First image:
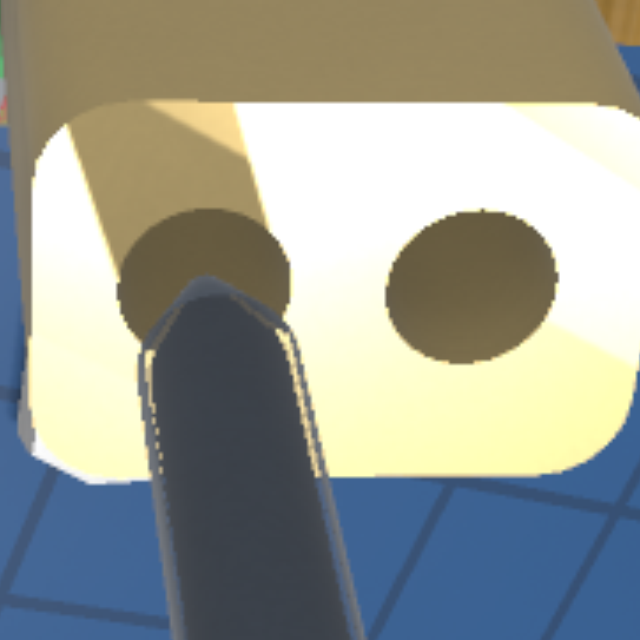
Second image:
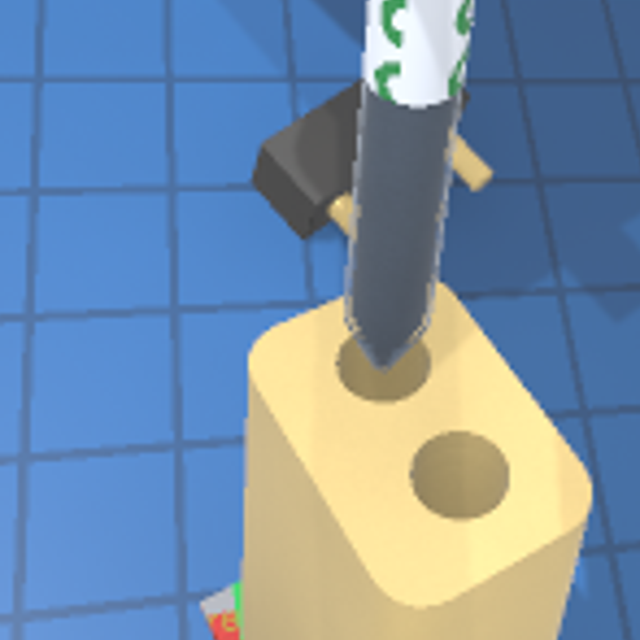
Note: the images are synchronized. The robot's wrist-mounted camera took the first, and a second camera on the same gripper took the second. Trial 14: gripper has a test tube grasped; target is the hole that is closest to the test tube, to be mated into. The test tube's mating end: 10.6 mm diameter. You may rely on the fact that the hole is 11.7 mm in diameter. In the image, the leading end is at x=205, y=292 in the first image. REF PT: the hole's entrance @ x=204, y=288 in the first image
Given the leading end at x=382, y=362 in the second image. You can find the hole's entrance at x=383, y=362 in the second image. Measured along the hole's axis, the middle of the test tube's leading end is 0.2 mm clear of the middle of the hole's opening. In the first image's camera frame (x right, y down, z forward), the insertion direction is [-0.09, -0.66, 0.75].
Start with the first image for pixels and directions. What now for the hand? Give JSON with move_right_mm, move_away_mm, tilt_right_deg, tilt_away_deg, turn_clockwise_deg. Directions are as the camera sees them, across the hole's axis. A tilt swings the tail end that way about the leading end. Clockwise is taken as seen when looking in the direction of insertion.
{"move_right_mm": 0.0, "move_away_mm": -0.2, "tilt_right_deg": 0, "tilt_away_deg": 0, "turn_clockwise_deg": 0}
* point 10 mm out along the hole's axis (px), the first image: x=219, y=367
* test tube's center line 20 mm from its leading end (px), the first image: x=235, y=459
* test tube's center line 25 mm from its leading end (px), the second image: x=397, y=223
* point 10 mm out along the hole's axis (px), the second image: x=389, y=309
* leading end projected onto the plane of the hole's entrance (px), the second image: x=382, y=363
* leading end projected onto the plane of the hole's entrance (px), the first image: x=204, y=291
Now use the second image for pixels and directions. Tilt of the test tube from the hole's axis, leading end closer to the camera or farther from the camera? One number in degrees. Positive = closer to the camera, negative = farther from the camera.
0
